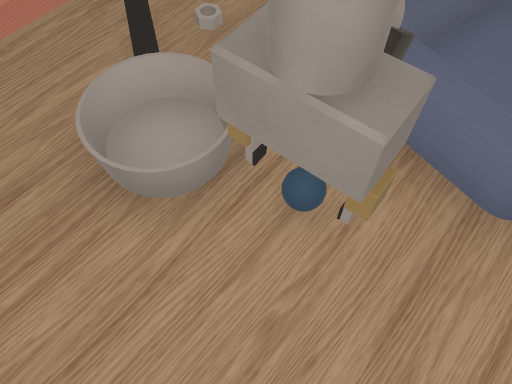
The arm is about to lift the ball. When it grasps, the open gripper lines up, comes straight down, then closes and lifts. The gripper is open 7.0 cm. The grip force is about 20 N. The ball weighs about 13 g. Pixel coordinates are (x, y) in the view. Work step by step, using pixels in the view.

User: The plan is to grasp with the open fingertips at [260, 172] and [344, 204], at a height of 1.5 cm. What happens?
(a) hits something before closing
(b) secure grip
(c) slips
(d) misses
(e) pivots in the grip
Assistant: Way in: clear.
The fingers overlap it by 2.0 cm from their tips.
Width at the pads: 3.4 cm
Once gripped, the pads press on it head-on.
Weight: about 13 g
Center of mass: [303, 189], 0.1 cm horizontally from the middle of where it's gripped
The pads can hold that.
Answer: b
